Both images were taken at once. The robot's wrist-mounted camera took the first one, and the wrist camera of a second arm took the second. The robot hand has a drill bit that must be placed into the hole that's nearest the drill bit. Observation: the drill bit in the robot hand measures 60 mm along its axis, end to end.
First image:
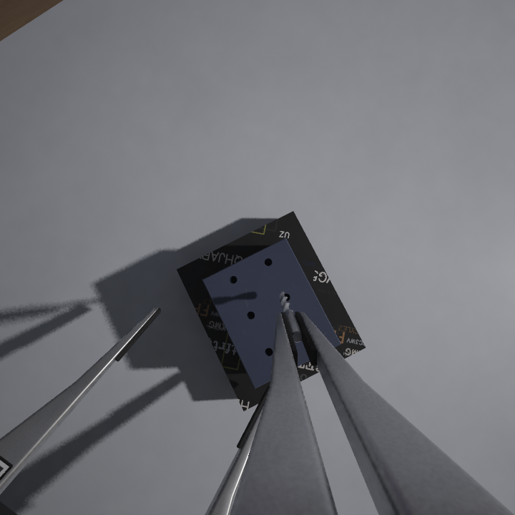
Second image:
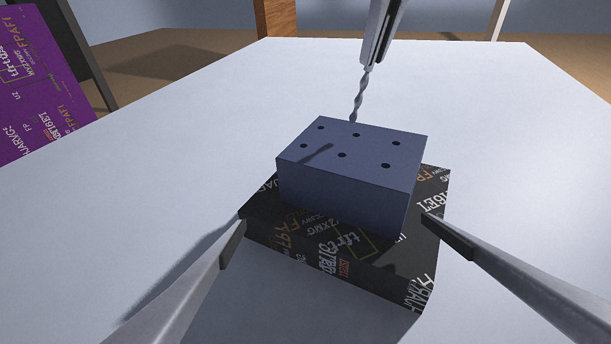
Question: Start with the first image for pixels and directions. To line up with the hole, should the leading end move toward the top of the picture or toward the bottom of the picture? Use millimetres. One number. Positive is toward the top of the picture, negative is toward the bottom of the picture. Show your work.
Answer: Leading end at (282, 294), hole at (286, 297)
Gap along the axis ≈ 9.2 mm
Pushed straight in, it lands at (281, 294)
Its miss has a component of 2.8 px toward the top of the picture
Scale that way ≈ 1.64 px/mm
Offset = 2.8 / 1.64 = 1.7 mm
Answer: -1.7
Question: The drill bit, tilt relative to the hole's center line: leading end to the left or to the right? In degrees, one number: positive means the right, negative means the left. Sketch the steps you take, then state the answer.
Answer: Leading end at (282, 294)
50 mm back along its center line: (293, 327)
If it were straight, that would be at (290, 297)
The difference has a component of 3.4 px to the right
At about 2.41 px/mm, that's 3.4 / 2.41 = 1.4 mm
Its rear end leans asin(1.4 / 50) = 2° that way, so its leading end points to the left
Answer: -2
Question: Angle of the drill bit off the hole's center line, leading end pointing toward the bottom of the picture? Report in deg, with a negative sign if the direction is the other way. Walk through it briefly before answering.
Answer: Leading end at (282, 294)
50 mm back along its center line: (293, 327)
If it were straight, that would be at (290, 297)
The difference has a component of 29.6 px toward the bottom of the picture
At about 2.44 px/mm, that's 29.6 / 2.44 = 12.1 mm
Its rear end leans asin(12.1 / 50) = 14° that way, so its leading end points toward the top of the picture
Answer: -14
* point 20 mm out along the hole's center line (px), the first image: (289, 298)
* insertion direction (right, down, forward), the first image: [0.02, 0.10, 0.99]
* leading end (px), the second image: (351, 122)
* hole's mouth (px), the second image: (356, 135)
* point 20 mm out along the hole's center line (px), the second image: (358, 104)
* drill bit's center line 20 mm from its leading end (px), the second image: (360, 93)
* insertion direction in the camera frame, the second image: [0.04, 0.81, 0.59]
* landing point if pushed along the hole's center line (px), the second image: (350, 135)
